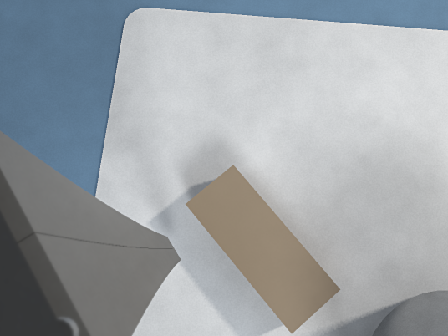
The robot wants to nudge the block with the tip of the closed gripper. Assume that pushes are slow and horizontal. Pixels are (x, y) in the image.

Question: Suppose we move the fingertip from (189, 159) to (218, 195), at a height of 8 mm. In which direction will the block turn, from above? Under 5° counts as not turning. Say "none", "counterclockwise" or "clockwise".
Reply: none
